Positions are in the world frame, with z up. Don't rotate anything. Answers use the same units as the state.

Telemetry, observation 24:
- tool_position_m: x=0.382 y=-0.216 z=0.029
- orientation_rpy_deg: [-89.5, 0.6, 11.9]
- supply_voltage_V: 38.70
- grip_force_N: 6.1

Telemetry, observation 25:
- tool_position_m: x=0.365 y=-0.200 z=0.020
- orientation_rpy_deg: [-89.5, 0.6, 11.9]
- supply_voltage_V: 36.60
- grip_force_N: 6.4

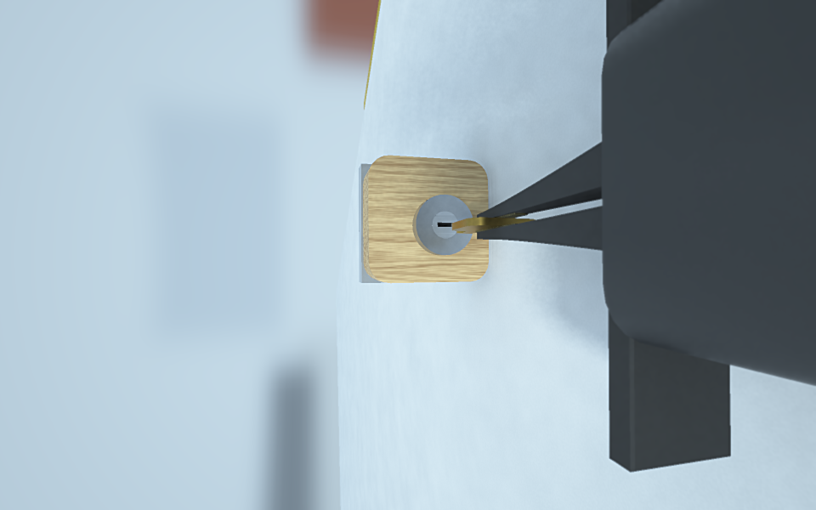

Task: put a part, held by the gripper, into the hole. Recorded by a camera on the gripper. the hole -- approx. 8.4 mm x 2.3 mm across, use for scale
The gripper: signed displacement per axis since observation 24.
x=-0.017 y=0.016 z=-0.009
